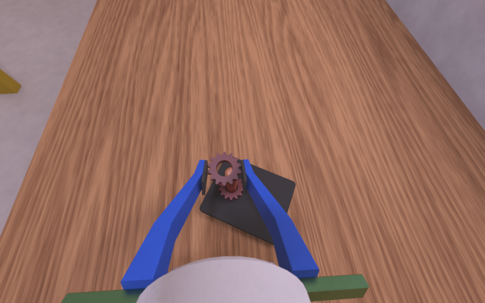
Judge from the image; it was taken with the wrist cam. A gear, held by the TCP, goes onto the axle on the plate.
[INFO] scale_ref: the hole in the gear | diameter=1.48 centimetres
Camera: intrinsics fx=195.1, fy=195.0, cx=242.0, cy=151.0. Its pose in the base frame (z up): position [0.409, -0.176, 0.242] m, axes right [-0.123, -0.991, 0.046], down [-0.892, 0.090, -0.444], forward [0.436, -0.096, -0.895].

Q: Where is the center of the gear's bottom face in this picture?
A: (224, 169)

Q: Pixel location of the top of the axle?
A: (231, 172)

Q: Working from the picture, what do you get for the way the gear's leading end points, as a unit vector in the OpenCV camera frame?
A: [-0.09, 0.27, 0.96]

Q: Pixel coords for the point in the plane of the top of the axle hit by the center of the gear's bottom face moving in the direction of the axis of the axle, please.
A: (224, 172)

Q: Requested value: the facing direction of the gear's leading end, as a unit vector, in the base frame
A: [0.19, 0.02, -0.98]

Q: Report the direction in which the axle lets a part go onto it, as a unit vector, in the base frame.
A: [0.00, 0.00, -1.00]

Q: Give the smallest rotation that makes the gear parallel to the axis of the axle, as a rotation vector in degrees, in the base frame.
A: [-1, 11, 0]

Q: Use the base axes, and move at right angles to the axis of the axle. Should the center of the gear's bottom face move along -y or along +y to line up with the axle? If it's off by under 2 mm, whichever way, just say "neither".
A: -y

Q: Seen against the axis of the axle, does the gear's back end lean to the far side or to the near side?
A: near side

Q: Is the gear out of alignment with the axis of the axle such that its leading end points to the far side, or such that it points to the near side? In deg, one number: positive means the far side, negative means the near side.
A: +10.7

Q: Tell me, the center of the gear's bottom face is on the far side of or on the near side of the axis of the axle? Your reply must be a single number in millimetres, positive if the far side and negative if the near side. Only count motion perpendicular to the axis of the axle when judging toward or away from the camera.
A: +1

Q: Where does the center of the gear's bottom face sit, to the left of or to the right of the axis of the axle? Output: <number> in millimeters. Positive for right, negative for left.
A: -6
